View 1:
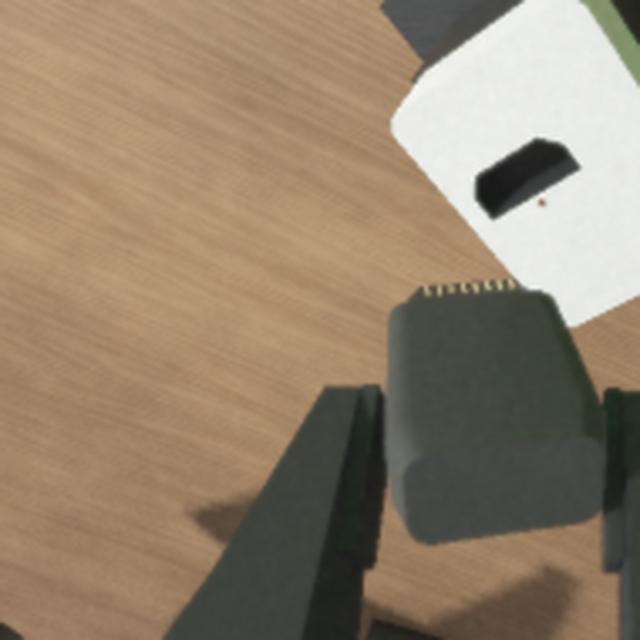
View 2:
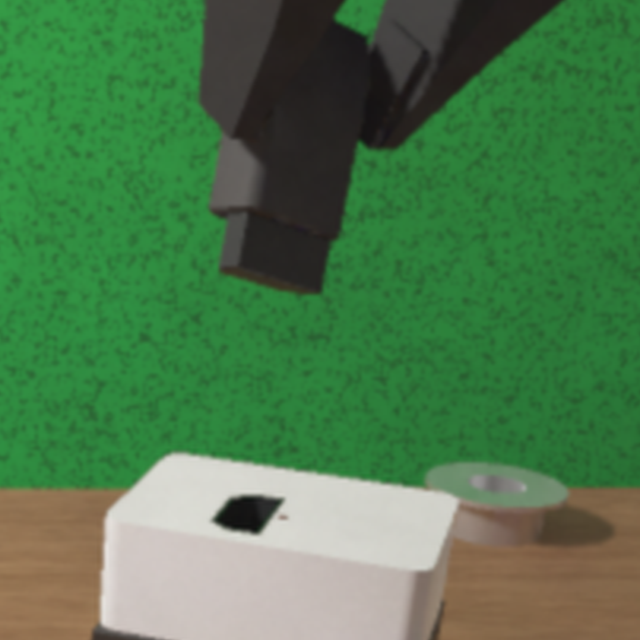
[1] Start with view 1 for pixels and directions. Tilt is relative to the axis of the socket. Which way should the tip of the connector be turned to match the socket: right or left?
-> Right

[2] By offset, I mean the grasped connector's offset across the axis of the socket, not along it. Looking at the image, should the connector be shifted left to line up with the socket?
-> No

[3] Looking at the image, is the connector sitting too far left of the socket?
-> Yes

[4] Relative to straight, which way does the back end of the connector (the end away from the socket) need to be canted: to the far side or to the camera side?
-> Far side

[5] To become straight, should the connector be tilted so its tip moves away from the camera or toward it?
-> It should be tilted so its tip moves toward the camera.

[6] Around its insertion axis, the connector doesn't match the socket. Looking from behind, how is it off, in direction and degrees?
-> Clockwise by 35.7°
